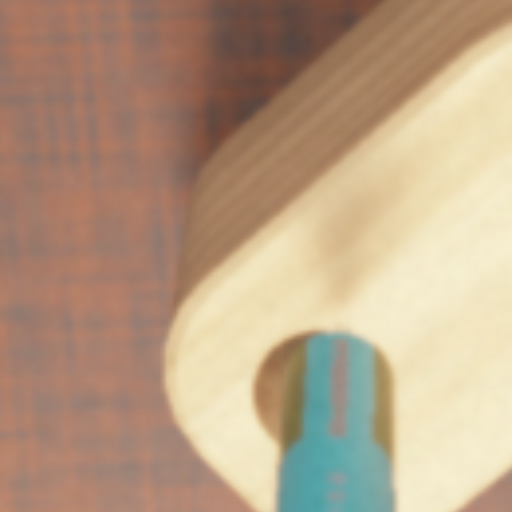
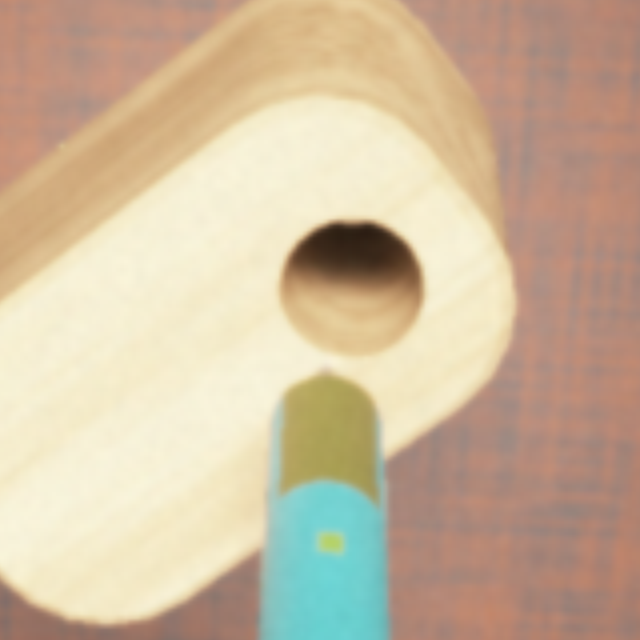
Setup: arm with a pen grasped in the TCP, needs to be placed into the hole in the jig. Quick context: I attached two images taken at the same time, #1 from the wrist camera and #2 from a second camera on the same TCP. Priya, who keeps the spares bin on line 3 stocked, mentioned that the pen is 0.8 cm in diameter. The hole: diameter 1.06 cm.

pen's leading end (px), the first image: (340, 328)
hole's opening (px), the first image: (321, 395)
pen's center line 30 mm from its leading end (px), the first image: (335, 494)
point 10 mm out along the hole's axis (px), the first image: (320, 448)
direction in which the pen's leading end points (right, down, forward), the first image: [0.01, -0.49, 0.87]
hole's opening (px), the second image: (352, 288)
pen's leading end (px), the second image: (326, 367)
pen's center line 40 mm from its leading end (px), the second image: (324, 619)
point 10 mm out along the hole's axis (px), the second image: (352, 339)
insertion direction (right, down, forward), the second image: [0.00, -0.51, 0.86]
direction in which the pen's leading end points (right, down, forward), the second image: [0.00, -0.52, 0.85]
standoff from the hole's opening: 1 mm
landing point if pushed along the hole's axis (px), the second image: (326, 361)
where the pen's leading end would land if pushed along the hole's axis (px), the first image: (340, 323)
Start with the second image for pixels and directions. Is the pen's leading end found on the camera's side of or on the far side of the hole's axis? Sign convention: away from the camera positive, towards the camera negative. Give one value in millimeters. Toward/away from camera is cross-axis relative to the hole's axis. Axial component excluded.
+6
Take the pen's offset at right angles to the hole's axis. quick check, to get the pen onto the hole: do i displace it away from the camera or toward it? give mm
toward the camera, 6 mm
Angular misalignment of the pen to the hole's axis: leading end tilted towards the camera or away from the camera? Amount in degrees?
towards, 1 degree
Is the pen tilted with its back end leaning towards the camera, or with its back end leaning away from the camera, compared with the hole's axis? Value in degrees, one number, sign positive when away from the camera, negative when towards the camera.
+1
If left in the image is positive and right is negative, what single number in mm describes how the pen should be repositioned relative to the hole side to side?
-2 mm
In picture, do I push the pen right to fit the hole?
Yes
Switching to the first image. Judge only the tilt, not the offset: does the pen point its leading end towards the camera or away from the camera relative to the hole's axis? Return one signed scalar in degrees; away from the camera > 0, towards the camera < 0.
+1
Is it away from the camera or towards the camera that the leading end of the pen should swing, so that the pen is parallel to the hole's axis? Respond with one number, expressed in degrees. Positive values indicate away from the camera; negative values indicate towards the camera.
-1
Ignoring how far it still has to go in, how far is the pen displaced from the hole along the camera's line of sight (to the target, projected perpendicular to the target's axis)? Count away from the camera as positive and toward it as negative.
-6 mm
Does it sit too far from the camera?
No.
